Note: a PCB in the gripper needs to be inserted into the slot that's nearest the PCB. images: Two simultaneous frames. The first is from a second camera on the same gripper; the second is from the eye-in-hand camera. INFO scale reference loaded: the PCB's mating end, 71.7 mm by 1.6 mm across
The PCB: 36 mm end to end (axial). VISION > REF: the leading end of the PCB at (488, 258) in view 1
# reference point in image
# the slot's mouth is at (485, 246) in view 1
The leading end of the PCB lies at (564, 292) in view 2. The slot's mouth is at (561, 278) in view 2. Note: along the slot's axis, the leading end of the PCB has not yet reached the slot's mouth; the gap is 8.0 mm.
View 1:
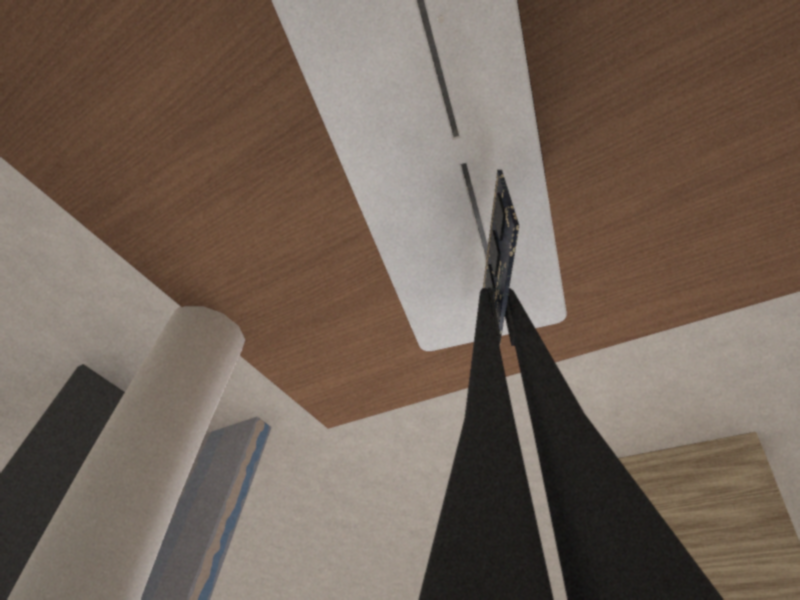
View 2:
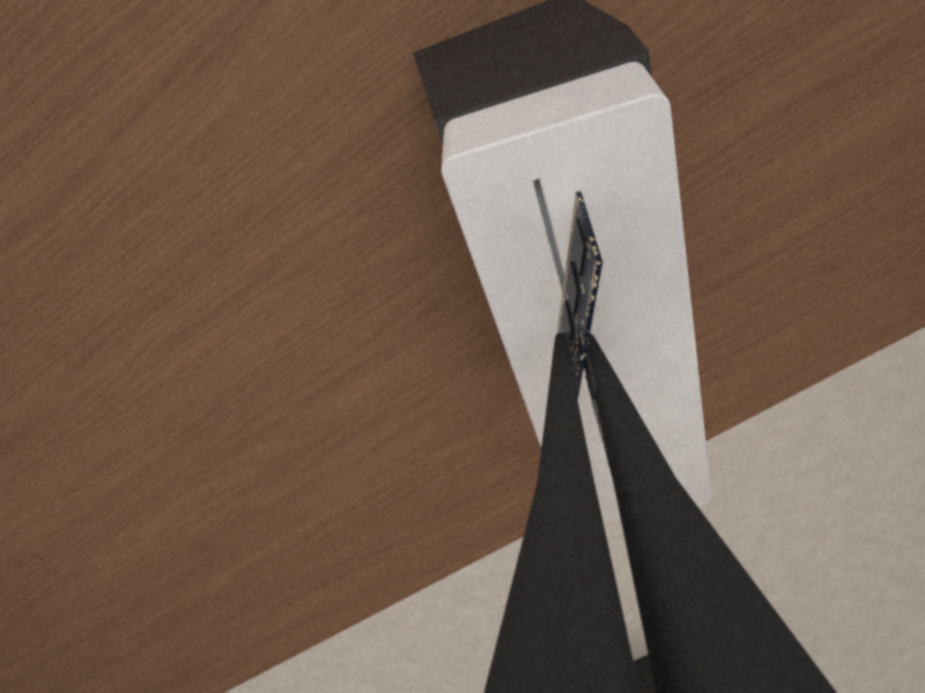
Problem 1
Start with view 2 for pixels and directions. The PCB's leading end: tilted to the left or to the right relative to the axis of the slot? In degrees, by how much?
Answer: 0°

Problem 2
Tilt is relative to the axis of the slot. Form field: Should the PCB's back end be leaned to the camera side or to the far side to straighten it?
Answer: The back end should be leaned 2° to the camera side.

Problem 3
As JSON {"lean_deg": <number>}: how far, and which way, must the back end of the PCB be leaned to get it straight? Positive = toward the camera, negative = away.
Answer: {"lean_deg": 2}

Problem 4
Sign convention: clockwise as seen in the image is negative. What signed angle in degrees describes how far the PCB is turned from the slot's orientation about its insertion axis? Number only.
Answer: -18

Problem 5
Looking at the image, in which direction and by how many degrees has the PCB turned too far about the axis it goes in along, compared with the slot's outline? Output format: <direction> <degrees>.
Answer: clockwise 18
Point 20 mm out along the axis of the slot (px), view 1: (492, 278)
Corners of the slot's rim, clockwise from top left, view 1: (461, 167), (467, 165), (504, 309), (499, 310)
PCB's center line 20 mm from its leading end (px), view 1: (495, 291)
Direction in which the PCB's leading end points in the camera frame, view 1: [0.01, -0.63, 0.77]
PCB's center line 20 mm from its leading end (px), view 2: (573, 333)
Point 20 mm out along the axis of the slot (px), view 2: (569, 314)
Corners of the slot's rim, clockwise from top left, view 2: (533, 184), (540, 183), (584, 354), (579, 355)
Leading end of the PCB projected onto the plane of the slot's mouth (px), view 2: (561, 278)
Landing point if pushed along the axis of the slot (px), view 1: (485, 245)
